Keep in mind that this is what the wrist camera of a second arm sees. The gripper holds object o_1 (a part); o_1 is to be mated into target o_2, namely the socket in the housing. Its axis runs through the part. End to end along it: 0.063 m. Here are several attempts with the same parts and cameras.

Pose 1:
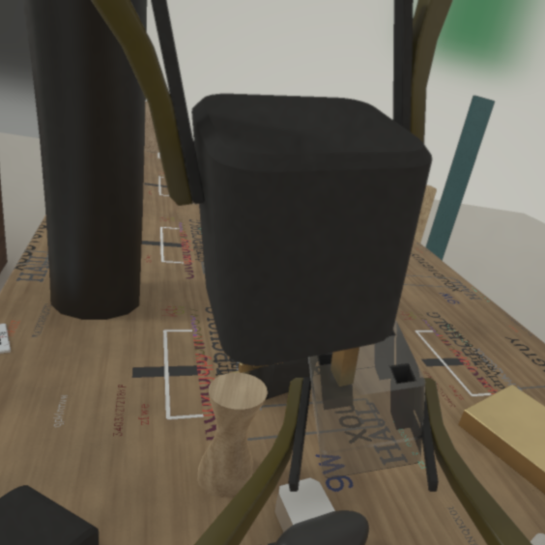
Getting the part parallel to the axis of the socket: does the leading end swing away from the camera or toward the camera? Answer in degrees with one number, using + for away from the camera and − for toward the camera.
-9
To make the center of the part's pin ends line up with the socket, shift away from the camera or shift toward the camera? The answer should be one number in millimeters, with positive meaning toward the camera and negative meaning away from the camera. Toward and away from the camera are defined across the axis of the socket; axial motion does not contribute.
-4
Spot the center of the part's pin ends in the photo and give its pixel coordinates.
(294, 356)
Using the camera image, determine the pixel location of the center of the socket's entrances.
(360, 354)
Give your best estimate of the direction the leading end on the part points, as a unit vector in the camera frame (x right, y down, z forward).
[-0.14, 0.80, 0.58]

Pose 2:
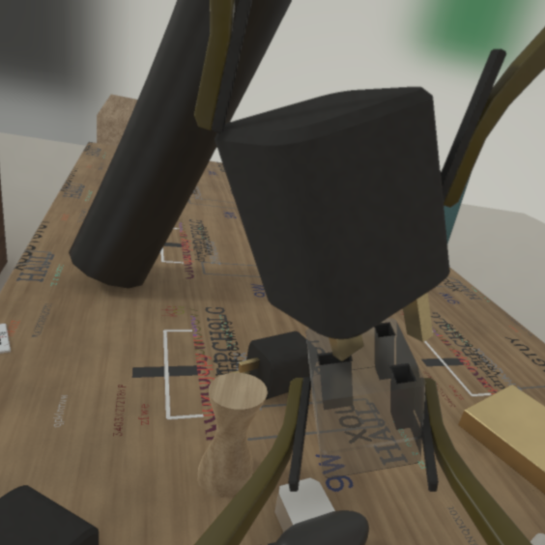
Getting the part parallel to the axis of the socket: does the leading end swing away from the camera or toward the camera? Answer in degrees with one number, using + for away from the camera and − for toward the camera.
-1
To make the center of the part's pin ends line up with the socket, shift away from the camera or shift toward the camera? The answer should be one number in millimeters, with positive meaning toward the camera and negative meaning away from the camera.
1
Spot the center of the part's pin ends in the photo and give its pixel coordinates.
(369, 338)
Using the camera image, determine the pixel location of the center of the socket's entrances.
(360, 354)
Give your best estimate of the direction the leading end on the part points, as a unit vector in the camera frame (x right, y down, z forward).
[0.18, 0.85, 0.49]

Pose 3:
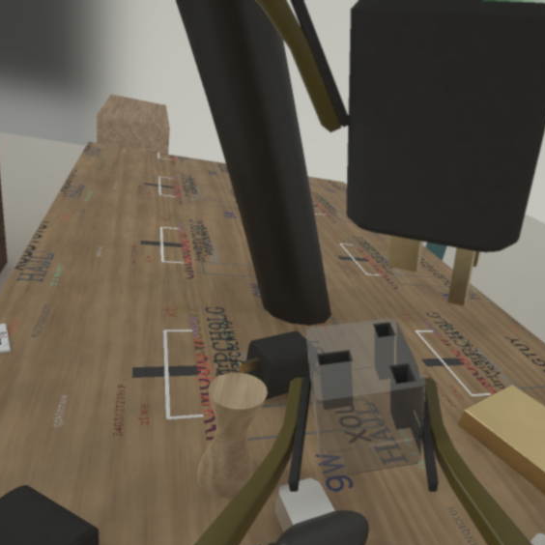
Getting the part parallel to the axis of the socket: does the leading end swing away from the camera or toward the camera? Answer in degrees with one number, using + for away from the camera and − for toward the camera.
-3
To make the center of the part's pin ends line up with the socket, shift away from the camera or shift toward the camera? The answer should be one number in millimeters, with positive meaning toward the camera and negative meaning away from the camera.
8
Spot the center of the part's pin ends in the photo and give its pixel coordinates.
(430, 272)
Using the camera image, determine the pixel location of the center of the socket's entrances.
(360, 354)
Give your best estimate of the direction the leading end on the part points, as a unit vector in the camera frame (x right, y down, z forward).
[-0.04, 0.85, 0.52]
